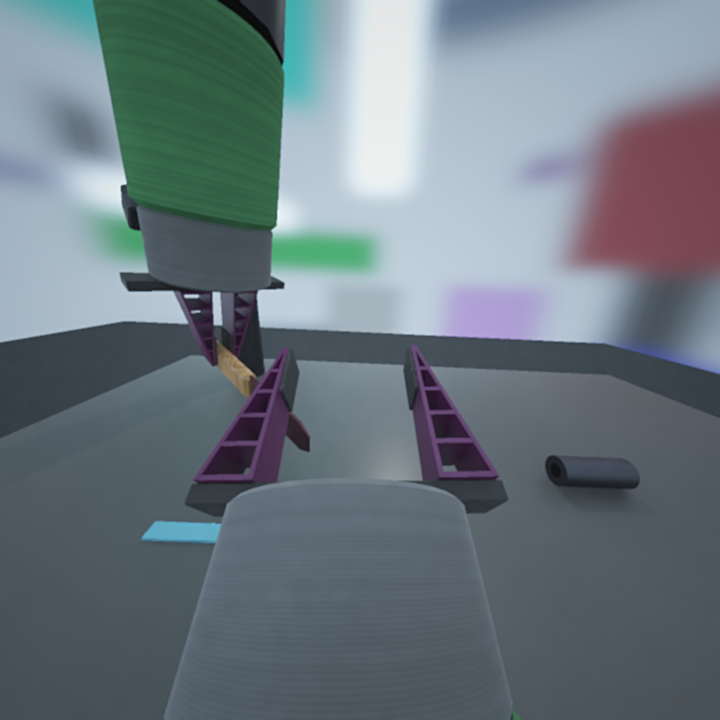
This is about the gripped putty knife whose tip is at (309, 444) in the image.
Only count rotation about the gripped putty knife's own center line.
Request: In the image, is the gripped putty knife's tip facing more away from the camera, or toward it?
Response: Toward
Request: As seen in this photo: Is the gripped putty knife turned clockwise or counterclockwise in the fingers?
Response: Counterclockwise
